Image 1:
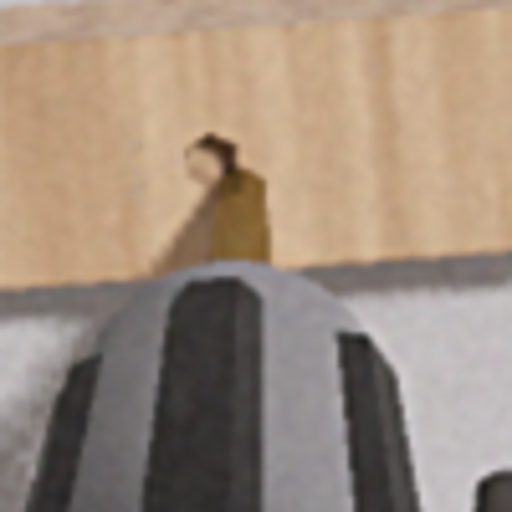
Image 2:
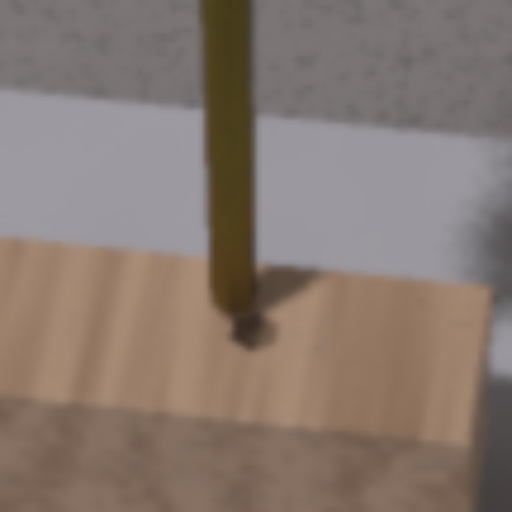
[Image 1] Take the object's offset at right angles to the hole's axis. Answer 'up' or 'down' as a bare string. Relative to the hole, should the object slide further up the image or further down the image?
up
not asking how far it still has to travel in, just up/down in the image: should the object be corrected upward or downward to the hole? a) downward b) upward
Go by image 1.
b
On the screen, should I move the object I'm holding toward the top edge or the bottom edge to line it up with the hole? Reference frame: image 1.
top
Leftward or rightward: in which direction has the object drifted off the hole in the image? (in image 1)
Rightward
